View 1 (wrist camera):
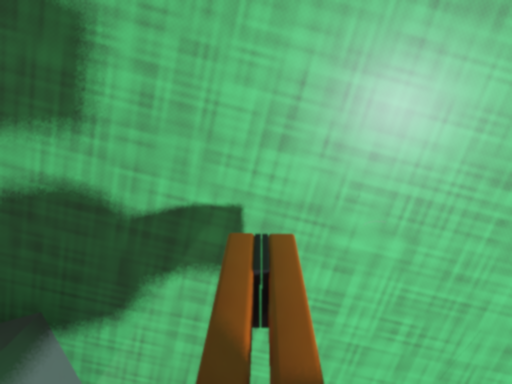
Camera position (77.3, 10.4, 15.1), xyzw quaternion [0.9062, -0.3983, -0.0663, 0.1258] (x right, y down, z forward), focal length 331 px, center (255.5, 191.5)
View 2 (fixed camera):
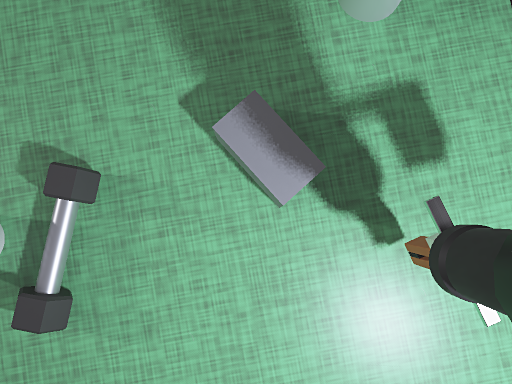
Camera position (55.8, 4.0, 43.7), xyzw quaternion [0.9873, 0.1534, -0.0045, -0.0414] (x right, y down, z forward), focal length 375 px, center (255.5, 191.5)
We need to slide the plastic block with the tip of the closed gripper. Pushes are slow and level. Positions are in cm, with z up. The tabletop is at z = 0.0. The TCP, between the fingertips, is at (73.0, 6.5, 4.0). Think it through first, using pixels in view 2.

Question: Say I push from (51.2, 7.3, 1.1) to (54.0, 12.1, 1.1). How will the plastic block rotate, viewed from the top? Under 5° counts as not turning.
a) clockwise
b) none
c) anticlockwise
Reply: Center of mass: (267, 152)
Path: (225, 182) to (261, 150)
Looking along the push, its line passes 0.9 cm left of the center of mass.
Pushing on the left turns it clockwise.
Answer: a
